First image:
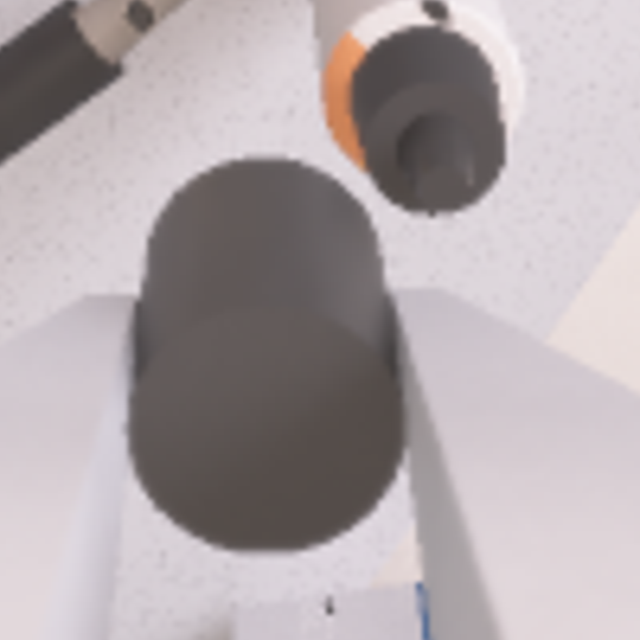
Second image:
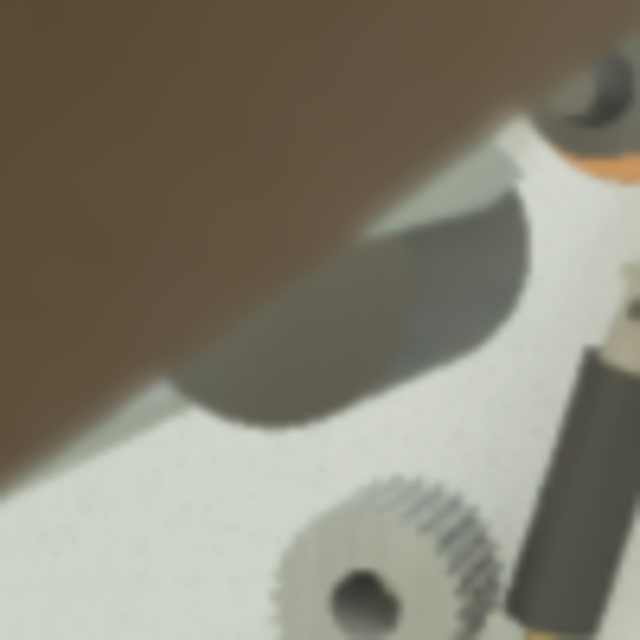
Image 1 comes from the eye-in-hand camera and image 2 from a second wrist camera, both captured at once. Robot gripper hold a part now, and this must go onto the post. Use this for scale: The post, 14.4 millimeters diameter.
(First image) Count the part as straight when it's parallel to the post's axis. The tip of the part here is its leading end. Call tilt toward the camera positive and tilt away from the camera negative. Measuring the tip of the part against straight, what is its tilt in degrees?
-2.1°
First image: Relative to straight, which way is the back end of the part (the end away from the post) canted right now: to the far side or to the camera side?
Camera side
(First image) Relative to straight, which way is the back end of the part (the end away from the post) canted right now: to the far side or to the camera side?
Camera side
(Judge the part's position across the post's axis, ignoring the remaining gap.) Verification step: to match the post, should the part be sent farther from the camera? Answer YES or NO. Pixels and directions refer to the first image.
NO
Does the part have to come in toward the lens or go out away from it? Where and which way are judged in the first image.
in
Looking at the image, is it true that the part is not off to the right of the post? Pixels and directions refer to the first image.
Yes
